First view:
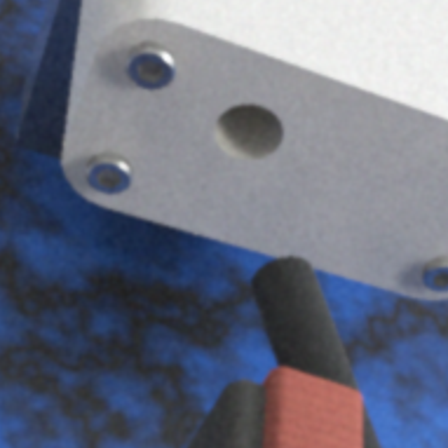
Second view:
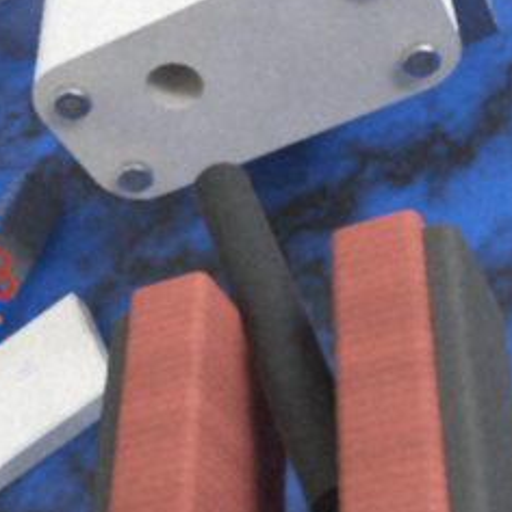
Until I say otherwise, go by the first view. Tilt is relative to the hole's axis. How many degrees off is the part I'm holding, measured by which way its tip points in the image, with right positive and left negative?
-14.0°

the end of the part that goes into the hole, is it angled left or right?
left

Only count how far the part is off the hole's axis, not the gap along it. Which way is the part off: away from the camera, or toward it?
away

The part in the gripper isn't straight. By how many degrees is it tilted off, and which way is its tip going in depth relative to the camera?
4.4°, tip toward the camera

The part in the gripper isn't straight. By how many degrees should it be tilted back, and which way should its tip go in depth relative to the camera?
4.4°, tip away from the camera

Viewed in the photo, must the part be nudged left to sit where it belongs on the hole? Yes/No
Yes

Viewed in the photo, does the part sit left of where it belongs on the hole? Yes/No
No

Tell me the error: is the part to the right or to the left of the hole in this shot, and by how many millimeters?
To the right, 3.2 millimeters
